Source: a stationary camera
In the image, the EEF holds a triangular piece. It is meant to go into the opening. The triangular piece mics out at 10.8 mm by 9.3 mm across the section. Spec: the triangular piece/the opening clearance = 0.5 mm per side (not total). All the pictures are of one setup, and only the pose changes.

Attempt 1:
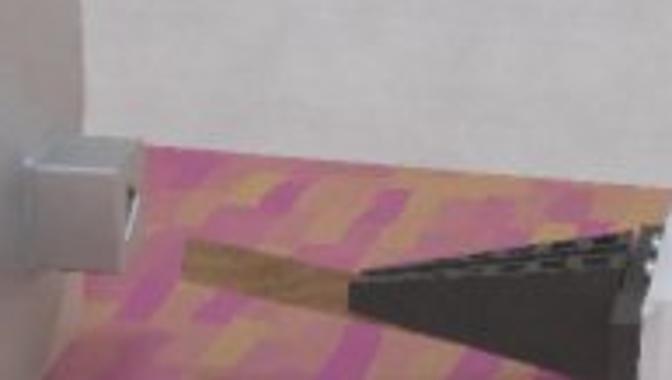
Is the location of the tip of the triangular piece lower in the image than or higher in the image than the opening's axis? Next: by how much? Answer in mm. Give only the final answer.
Lower, 9.2 mm
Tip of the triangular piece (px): (188, 252)
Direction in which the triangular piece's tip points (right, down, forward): [-0.95, -0.23, 0.19]
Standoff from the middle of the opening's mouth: 13.8 mm

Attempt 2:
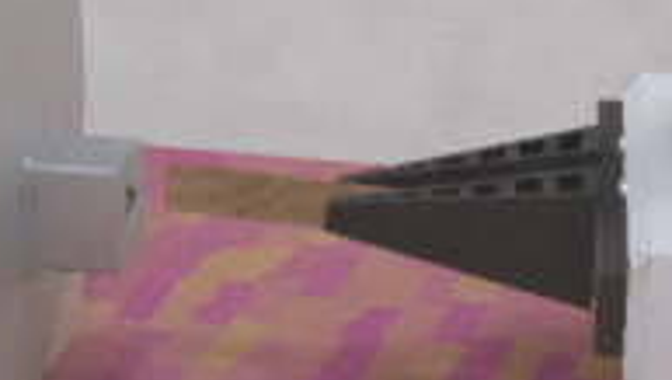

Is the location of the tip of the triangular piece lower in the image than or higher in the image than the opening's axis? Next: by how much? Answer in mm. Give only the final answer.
Higher, 5.5 mm
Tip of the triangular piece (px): (170, 183)
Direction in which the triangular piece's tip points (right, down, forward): [-0.93, -0.15, 0.34]
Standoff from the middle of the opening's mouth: 6.1 mm

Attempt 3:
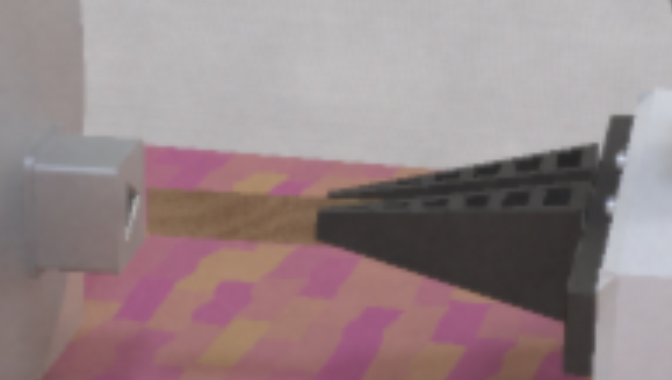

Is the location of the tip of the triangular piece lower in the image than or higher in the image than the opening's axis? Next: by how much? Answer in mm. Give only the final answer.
0.0 mm
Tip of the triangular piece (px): (151, 207)
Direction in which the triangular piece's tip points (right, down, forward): [-0.98, -0.07, 0.16]
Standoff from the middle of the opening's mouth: 4.5 mm

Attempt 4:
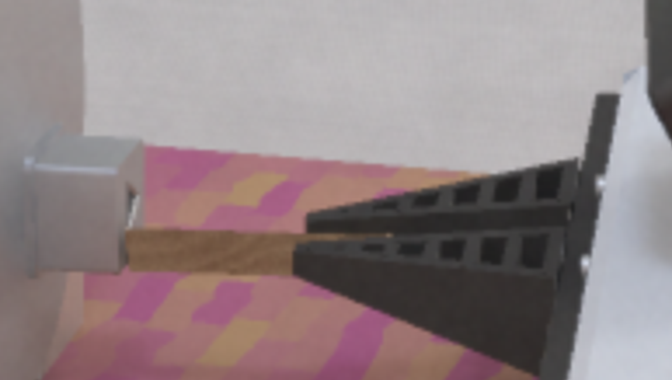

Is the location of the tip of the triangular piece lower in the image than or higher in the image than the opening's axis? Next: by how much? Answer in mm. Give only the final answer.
Lower, 7.8 mm
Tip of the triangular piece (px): (128, 242)
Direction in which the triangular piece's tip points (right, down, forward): [-0.99, -0.05, 0.16]
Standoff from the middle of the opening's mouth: 0.2 mm

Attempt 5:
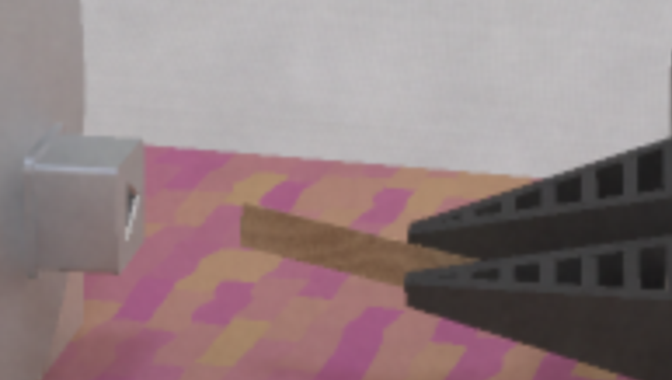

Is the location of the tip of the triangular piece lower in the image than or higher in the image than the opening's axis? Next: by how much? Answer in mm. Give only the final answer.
Lower, 1.0 mm
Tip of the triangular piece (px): (245, 217)
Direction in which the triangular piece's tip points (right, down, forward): [-0.93, -0.26, 0.28]
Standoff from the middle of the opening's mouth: 24.8 mm

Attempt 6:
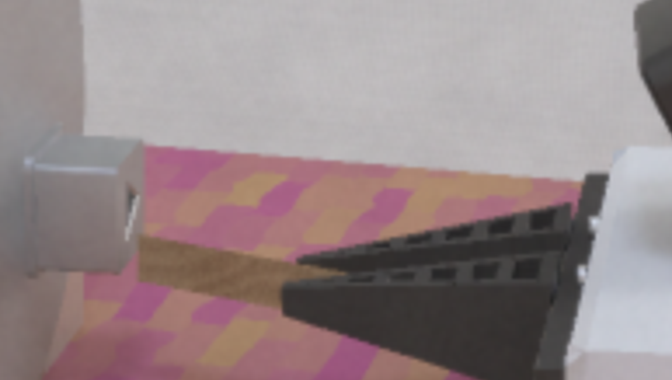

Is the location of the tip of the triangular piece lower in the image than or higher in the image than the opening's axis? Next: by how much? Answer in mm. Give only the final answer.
Lower, 10.1 mm
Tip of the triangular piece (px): (144, 253)
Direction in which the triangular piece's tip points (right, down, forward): [-0.86, -0.20, 0.47]
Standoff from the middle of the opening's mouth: 2.9 mm

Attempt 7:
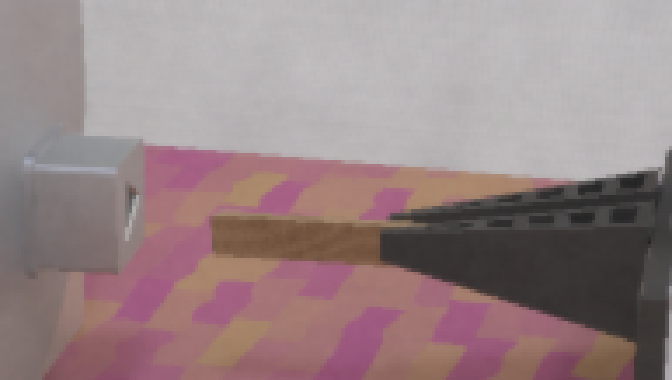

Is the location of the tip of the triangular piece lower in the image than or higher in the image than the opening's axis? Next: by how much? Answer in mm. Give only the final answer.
Lower, 3.5 mm
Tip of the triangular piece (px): (214, 227)
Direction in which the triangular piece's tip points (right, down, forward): [-0.98, -0.07, 0.16]
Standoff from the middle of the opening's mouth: 17.9 mm

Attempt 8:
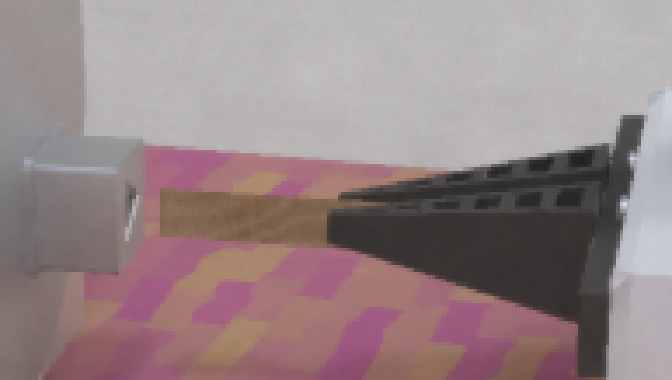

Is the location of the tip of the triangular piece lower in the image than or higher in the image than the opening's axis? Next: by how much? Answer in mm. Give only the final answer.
0.0 mm
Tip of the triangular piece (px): (162, 207)
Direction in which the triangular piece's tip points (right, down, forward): [-0.98, -0.08, 0.16]
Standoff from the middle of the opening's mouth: 7.0 mm
